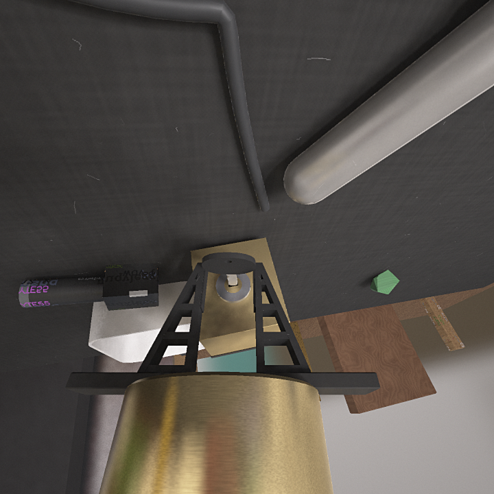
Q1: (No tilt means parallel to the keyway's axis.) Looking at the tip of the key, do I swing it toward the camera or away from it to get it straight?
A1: Toward
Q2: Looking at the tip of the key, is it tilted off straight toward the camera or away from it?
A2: Away
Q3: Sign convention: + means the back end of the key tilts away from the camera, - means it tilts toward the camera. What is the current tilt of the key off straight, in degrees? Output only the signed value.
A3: -9
